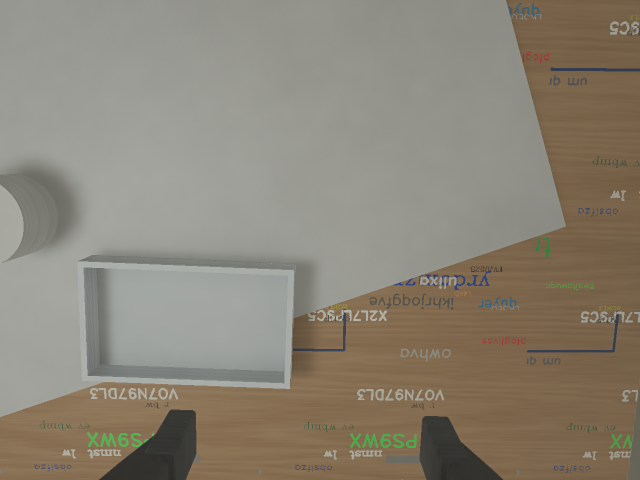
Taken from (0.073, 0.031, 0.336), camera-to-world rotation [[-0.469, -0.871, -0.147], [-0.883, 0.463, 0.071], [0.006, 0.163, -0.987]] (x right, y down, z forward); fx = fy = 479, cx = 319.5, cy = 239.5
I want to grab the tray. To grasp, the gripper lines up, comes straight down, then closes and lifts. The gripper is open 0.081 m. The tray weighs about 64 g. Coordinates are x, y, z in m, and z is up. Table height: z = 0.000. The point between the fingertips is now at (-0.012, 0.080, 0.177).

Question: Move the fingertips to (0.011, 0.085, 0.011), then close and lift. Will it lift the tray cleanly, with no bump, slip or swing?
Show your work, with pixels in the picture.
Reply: Open fingertips: (232, 274) and (348, 278)
Their height above the table: 0.011 m
Way in: a finger hits the tray at (228, 267).
Answer: No
